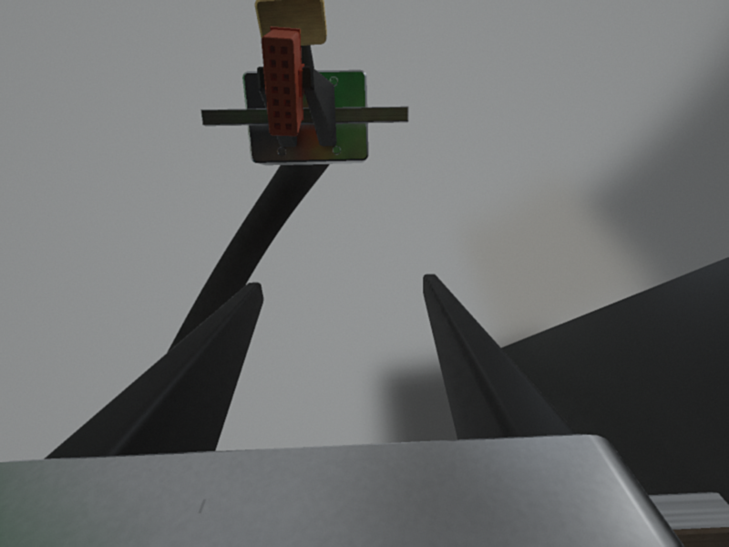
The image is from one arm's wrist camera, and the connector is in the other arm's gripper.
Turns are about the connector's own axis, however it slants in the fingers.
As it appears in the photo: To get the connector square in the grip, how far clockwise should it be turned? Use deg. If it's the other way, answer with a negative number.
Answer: -4
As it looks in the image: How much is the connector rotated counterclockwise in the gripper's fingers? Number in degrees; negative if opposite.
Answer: -4
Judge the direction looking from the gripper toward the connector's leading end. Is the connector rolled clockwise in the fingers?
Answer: No
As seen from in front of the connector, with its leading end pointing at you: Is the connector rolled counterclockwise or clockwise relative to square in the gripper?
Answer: Clockwise
